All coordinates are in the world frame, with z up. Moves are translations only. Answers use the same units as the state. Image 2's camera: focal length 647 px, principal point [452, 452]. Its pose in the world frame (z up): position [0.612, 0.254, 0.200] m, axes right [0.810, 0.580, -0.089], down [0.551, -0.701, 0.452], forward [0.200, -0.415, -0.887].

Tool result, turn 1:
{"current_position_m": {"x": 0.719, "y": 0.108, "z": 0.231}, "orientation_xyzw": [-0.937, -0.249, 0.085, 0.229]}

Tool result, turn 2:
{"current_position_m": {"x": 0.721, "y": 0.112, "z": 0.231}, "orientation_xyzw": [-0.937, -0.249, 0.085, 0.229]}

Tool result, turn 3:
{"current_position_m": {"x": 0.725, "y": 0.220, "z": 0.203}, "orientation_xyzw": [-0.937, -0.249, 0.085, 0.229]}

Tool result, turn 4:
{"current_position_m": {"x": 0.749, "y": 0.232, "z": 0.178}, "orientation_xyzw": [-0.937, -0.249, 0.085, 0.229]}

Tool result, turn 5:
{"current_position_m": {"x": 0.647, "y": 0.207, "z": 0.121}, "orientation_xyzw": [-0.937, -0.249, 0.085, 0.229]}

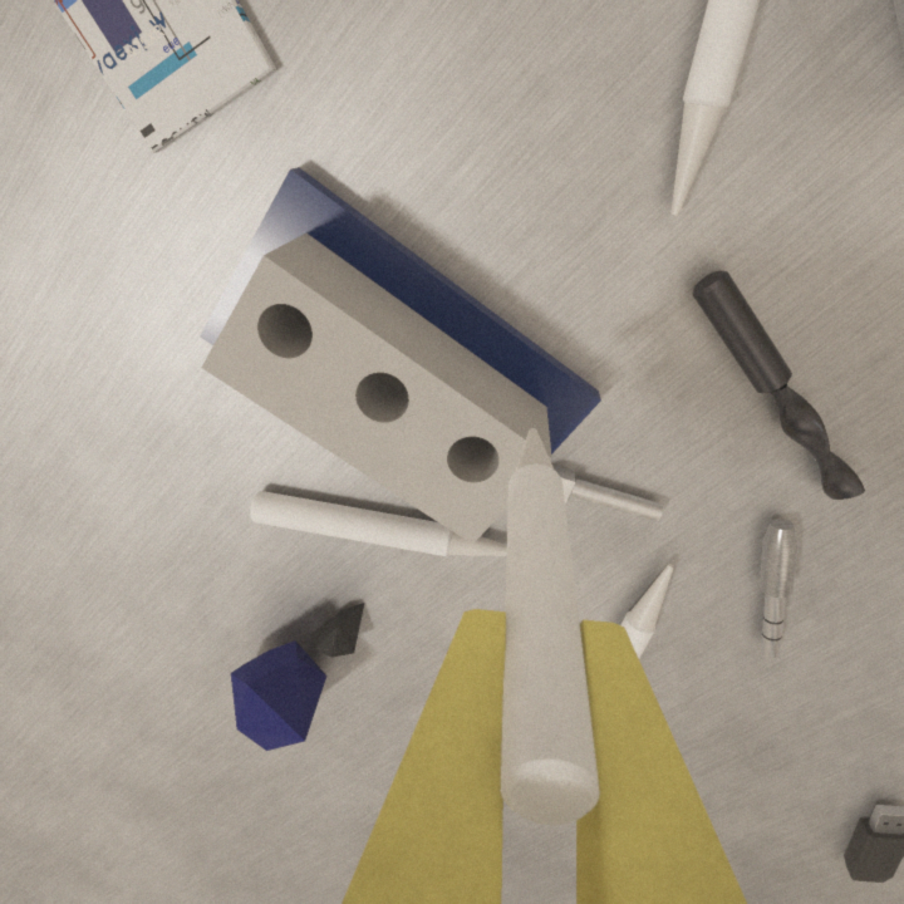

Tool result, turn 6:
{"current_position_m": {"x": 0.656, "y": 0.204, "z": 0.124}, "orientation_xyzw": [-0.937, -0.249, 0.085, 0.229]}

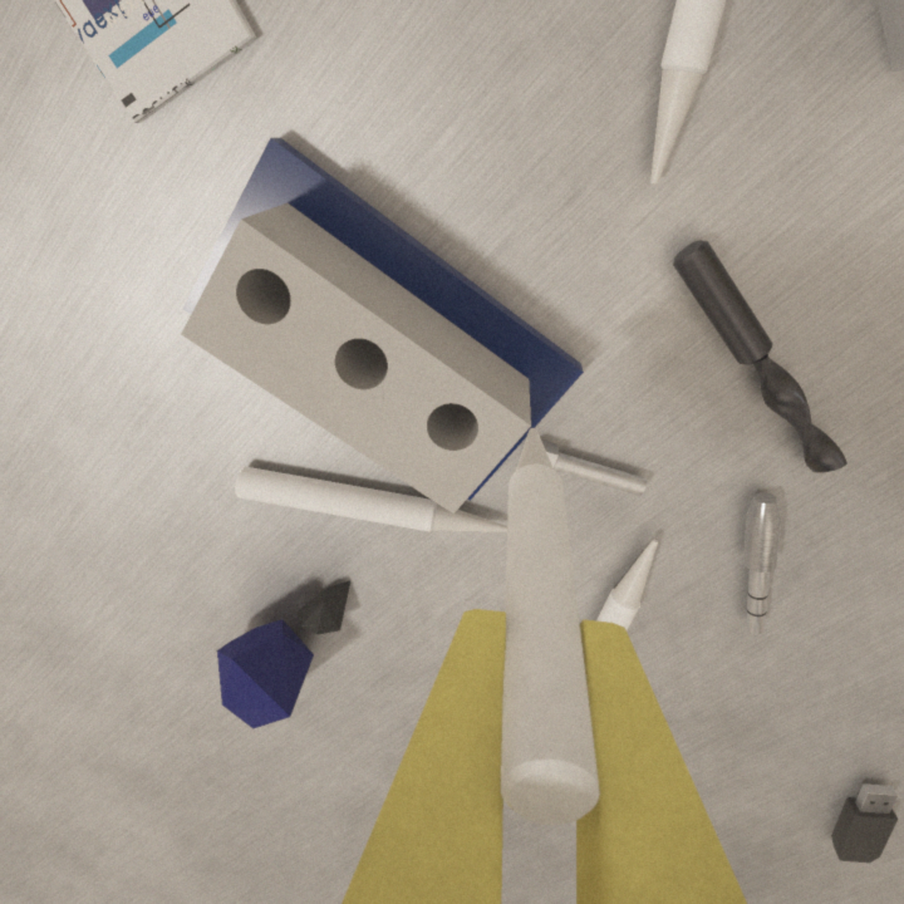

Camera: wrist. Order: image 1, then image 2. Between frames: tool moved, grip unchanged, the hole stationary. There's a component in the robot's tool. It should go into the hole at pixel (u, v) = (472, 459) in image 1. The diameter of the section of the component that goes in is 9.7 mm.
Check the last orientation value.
[-0.937, -0.249, 0.085, 0.229]

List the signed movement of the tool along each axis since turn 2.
{"x": -0.065, "y": 0.092, "z": -0.107}
